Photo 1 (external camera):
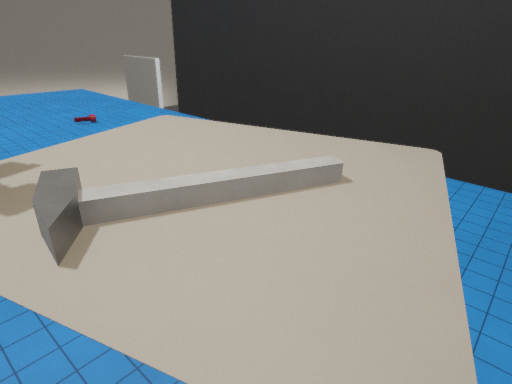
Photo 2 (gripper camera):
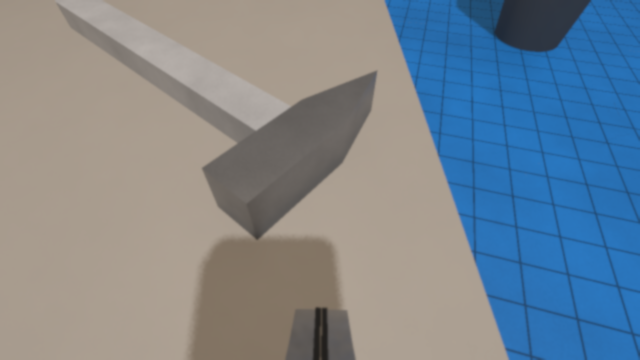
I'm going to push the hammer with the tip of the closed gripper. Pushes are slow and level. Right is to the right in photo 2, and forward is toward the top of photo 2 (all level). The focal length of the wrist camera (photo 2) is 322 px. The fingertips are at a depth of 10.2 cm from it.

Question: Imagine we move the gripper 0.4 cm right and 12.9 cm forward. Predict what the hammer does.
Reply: It slides, and turns counterclockwise by about 20° (seen from above).
